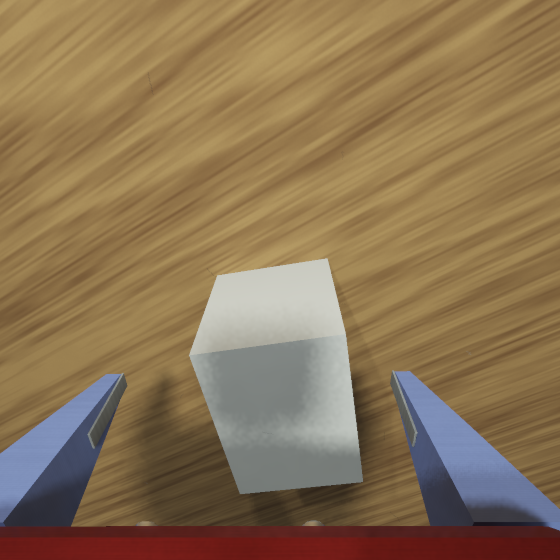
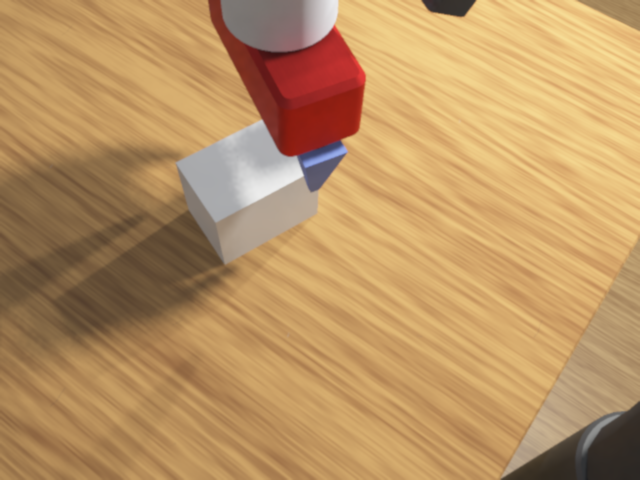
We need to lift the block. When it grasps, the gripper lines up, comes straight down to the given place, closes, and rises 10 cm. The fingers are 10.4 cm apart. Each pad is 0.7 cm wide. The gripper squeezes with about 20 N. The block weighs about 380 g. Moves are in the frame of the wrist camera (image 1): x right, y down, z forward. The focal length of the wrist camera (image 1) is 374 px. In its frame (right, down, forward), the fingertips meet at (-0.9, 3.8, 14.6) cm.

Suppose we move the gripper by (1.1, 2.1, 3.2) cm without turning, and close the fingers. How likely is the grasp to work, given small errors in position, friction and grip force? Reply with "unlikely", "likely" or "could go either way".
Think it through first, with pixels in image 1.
Open fingertips: (176, 404) and (394, 402)
Their height above the table: 6.0 cm
Way in: clear.
The fingers overlap it by 1.1 cm from their tips.
Width at the pads: 6.4 cm
Once gripped, the pads press on it about 10° from head-on.
Weight: about 380 g
Center of mass: (285, 371), 0.3 cm horizontally from the middle of where it's gripped
The pads can hold that.
Answer: likely

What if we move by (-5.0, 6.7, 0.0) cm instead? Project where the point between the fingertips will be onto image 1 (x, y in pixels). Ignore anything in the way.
(128, 549)

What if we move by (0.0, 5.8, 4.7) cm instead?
(262, 465)
